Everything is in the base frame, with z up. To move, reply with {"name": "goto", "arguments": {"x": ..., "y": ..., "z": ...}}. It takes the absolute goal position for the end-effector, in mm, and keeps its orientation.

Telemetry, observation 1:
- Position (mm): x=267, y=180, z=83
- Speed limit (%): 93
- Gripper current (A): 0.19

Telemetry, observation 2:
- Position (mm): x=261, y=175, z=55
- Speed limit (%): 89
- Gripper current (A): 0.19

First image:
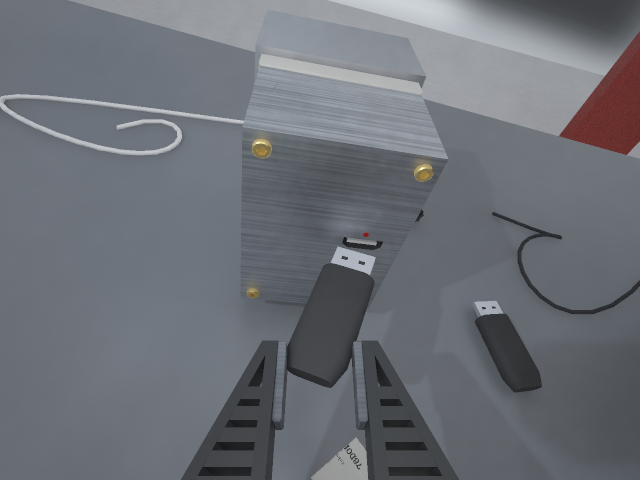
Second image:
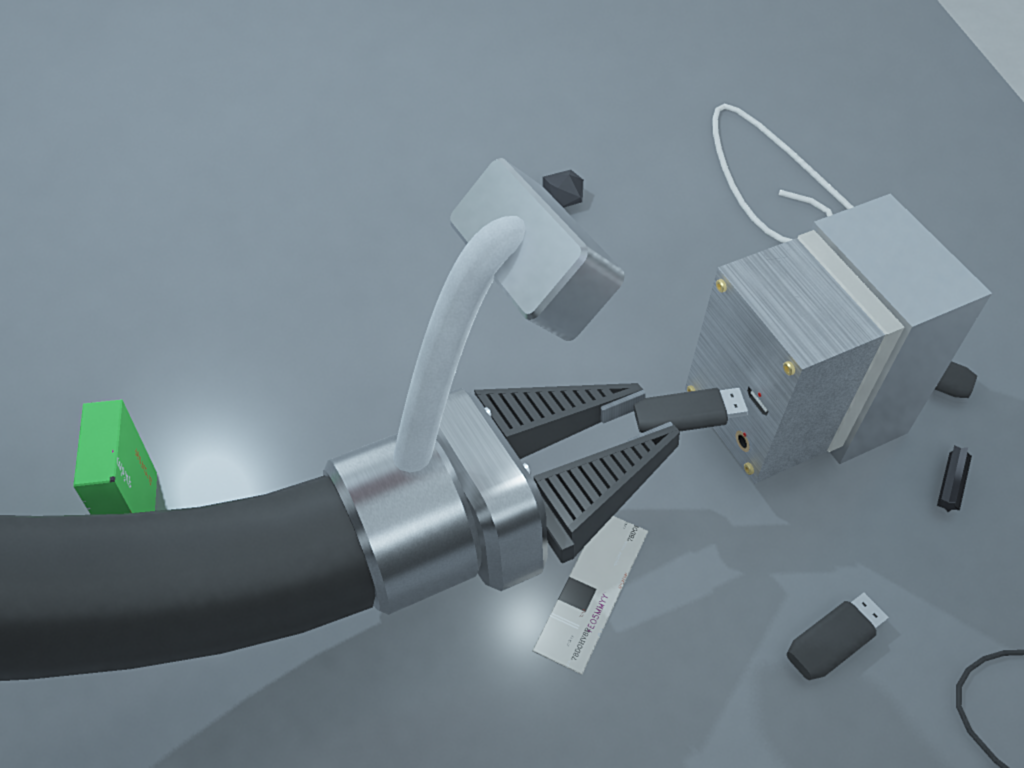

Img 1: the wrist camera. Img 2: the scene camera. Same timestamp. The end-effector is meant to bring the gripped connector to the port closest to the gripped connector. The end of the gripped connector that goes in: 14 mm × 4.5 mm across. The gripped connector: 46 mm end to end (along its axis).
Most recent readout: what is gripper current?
0.19 A
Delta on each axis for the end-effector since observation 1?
x=-6, y=-5, z=-28
